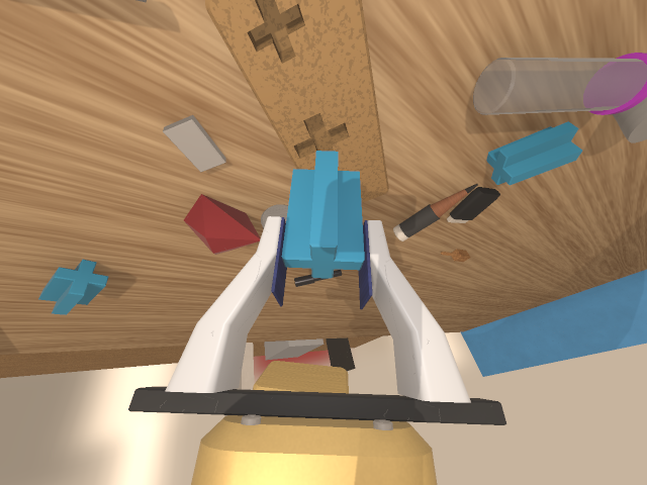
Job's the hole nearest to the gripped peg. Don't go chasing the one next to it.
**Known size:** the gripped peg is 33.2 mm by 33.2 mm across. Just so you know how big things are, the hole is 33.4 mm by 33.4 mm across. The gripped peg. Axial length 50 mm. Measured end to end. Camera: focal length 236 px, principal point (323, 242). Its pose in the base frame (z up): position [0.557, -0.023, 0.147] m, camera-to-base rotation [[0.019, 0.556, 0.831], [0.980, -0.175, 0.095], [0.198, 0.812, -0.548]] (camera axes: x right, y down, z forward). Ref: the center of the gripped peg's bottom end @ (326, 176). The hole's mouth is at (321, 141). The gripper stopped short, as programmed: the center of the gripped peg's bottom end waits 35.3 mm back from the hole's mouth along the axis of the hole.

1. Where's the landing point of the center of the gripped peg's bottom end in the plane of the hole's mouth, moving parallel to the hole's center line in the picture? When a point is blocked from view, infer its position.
(314, 137)
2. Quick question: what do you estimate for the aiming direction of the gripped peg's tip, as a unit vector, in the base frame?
[-0.09, 0.23, -0.97]
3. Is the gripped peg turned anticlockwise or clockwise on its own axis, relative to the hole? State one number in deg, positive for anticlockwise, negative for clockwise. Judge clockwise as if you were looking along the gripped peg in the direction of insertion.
-20
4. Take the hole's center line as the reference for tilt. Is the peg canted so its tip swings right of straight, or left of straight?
Right
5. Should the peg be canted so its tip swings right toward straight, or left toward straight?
Left
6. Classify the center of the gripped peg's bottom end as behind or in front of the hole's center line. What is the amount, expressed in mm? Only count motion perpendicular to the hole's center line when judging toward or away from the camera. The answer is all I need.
In front, 4.2 mm
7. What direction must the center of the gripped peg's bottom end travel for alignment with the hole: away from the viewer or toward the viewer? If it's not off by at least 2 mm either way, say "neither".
Away
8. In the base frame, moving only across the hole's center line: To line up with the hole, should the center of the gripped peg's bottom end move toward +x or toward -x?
+x
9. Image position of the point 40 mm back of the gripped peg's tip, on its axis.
(323, 243)
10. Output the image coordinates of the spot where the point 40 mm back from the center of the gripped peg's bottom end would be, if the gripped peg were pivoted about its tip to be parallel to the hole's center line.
(345, 238)
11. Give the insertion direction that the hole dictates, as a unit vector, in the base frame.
[0.00, 0.00, -1.00]
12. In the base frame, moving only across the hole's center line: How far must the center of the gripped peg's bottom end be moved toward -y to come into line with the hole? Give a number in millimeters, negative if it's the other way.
-4.5
